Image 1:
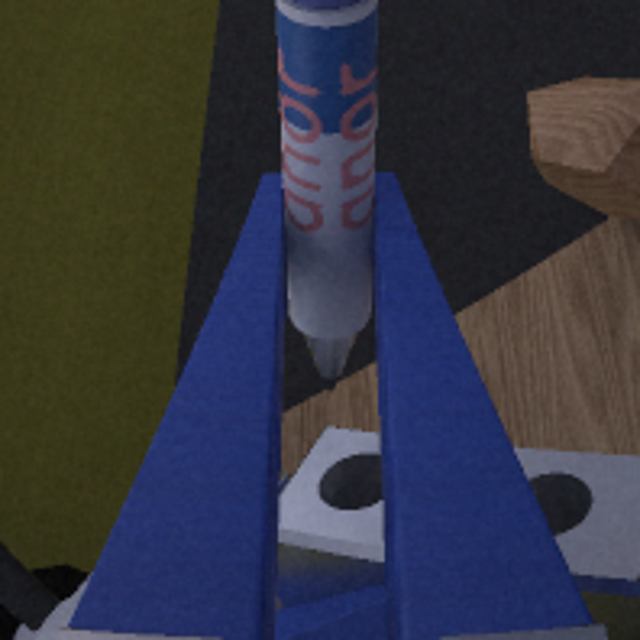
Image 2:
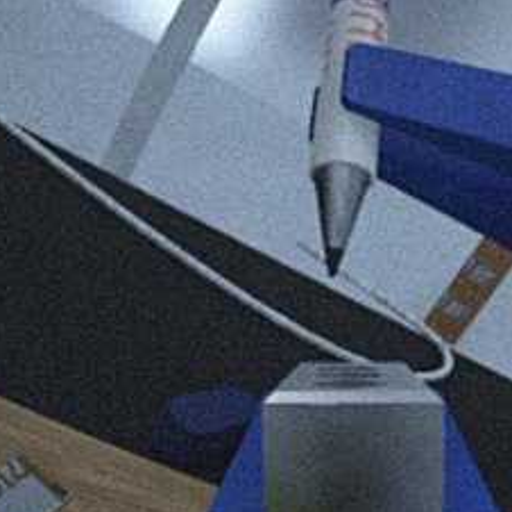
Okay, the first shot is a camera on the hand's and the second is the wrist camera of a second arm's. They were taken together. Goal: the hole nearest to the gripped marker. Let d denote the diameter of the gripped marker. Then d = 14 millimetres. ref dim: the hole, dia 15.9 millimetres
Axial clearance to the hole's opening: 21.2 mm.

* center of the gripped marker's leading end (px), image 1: (330, 388)
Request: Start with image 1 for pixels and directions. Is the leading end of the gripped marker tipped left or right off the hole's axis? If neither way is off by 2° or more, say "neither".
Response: left
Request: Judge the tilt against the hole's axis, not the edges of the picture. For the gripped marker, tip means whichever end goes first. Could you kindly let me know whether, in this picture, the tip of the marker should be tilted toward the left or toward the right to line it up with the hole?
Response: The tip should be tilted toward the right.
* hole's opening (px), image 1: (358, 481)
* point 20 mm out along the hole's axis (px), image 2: (349, 283)
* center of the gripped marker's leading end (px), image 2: (331, 276)
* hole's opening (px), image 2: (349, 383)
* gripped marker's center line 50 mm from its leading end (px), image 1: (329, 188)
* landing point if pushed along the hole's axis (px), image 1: (358, 467)
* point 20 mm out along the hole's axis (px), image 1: (331, 406)
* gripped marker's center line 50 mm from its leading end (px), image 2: (353, 70)
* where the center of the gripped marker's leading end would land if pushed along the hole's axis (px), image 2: (332, 384)
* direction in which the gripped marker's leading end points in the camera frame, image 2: [-0.09, 0.92, -0.39]
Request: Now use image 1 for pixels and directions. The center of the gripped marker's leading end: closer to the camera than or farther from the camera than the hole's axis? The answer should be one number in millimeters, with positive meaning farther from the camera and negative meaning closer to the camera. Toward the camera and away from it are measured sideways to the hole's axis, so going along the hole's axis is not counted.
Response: +3.7
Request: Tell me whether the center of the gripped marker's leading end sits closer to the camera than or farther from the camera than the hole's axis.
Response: farther
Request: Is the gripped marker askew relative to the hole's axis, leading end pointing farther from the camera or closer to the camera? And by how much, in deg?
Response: farther, 16.0°
